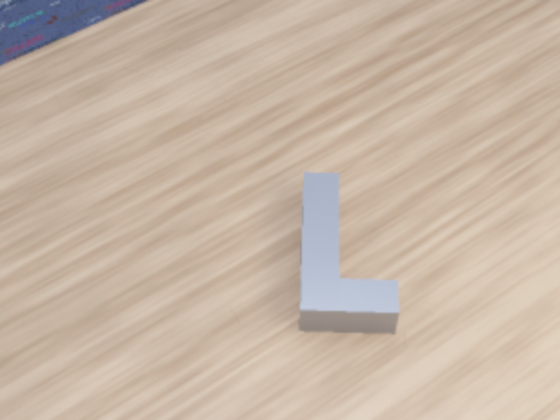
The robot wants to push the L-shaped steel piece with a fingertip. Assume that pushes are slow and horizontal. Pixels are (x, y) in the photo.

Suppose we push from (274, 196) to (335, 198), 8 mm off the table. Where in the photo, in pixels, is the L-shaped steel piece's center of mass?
(331, 262)

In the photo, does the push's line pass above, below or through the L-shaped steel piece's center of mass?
Above it

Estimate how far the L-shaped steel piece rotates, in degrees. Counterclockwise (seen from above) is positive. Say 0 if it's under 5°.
-28
